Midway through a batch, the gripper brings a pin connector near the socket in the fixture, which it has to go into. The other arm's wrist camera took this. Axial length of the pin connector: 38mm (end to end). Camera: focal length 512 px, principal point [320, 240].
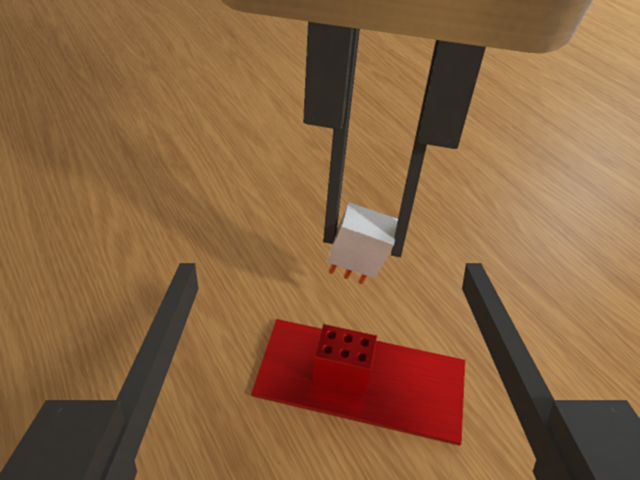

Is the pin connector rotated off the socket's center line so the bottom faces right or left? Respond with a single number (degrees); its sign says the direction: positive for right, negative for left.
-12
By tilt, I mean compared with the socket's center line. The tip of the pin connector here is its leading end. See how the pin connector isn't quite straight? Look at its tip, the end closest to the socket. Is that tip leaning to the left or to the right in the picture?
Left
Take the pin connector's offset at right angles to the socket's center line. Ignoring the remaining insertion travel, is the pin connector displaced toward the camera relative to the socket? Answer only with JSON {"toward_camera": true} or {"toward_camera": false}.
{"toward_camera": false}
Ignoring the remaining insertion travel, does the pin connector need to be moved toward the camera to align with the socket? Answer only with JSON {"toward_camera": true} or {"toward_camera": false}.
{"toward_camera": true}
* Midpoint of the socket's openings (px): [346, 345]
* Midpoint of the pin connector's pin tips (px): [347, 270]
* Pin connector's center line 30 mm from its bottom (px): [365, 233]
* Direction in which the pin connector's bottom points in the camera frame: [-0.24, 0.63, 0.74]
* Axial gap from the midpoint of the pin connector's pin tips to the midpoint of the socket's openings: 3.7 mm
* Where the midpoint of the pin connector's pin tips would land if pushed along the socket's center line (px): [347, 275]
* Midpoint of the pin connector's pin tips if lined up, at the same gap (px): [347, 341]
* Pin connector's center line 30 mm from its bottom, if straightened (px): [352, 231]
